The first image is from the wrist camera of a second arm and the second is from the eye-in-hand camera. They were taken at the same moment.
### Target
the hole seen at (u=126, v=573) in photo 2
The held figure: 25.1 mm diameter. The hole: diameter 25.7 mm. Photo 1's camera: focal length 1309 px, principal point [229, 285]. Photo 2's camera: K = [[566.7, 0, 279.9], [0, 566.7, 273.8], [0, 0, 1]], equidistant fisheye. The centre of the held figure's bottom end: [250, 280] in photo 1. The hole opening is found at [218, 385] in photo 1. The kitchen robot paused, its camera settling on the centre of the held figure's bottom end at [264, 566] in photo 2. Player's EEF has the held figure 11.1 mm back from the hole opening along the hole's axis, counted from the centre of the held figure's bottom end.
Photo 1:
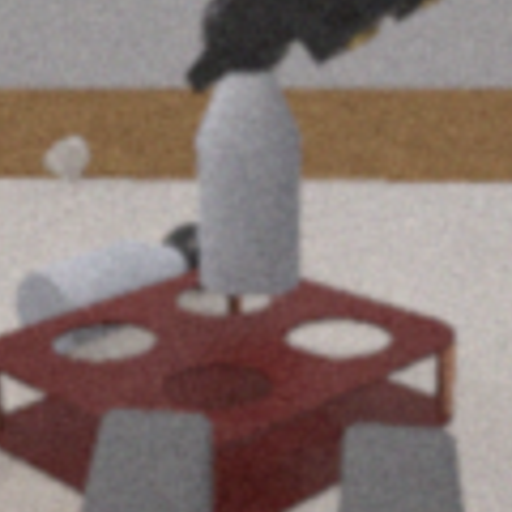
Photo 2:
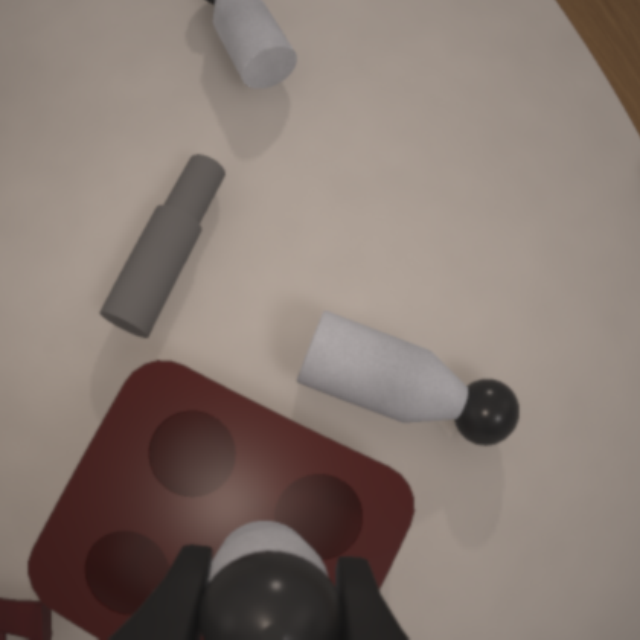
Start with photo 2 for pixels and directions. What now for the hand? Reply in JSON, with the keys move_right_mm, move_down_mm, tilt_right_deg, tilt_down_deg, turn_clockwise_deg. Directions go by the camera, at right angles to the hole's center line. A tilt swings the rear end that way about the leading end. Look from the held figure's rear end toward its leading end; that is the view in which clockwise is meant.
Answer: {"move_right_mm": -39.4, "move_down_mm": 5.4, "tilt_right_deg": -1, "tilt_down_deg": -1, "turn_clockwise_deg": 0}
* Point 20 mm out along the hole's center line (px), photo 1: [215, 302]
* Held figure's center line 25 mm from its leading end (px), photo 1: [249, 184]
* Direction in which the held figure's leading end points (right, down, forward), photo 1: [0.01, 0.94, 0.33]
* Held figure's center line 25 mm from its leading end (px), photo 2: [266, 580]
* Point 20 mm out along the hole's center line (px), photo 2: [109, 583]
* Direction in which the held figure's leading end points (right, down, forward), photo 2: [-0.04, 0.37, 0.93]
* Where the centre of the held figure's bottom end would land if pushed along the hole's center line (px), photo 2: [264, 561]
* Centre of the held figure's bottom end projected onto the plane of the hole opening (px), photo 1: [250, 321]
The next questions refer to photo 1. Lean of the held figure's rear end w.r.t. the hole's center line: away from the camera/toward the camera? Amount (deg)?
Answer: 0 degrees
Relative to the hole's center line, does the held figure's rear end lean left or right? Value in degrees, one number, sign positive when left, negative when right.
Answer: -1
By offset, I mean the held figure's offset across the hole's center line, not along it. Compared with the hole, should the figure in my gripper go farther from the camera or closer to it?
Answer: It should go closer to the camera.
